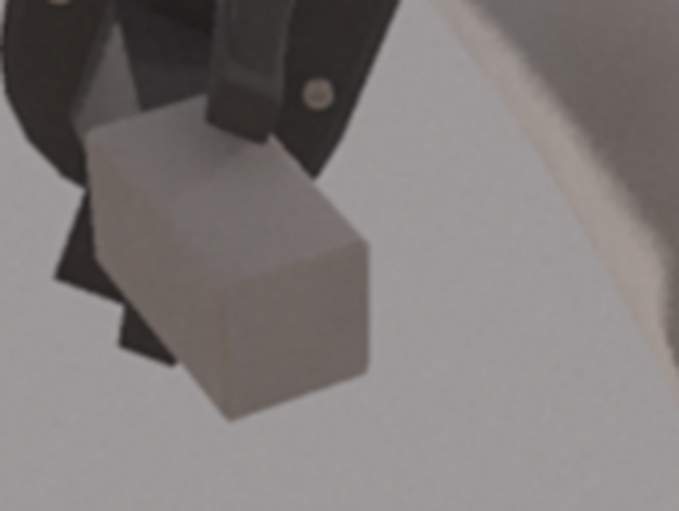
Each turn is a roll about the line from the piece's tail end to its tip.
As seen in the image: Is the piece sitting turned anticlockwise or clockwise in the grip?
anticlockwise
